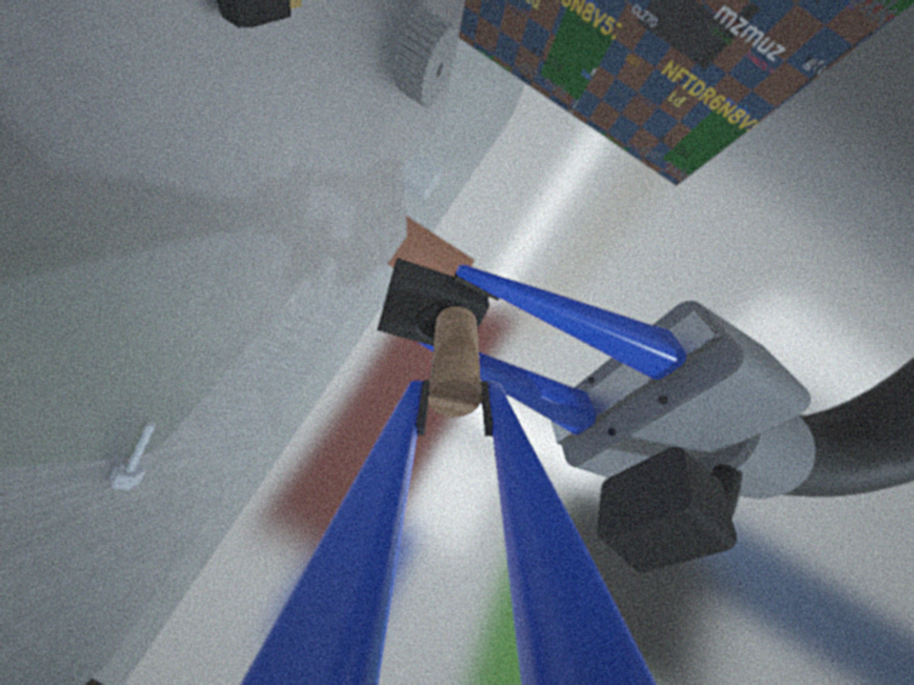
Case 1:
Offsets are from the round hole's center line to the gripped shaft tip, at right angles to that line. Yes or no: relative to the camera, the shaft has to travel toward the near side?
No

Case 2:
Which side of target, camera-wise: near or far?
Near.

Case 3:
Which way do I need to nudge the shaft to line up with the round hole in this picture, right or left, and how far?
Left, 7.4 mm

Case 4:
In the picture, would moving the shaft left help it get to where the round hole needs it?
Yes

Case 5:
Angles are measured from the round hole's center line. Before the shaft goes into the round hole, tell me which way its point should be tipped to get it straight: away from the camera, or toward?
Toward

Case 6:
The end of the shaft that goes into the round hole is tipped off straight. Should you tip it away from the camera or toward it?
toward
